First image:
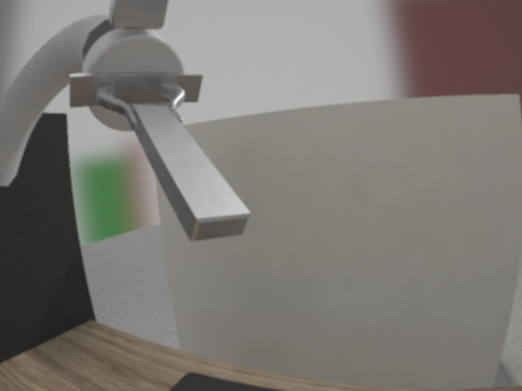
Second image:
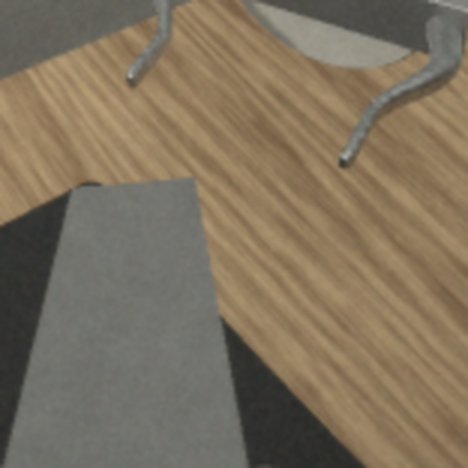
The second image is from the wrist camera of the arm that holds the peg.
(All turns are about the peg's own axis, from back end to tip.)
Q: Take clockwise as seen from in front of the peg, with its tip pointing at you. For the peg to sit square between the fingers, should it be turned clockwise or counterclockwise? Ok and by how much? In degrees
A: counterclockwise, 5°
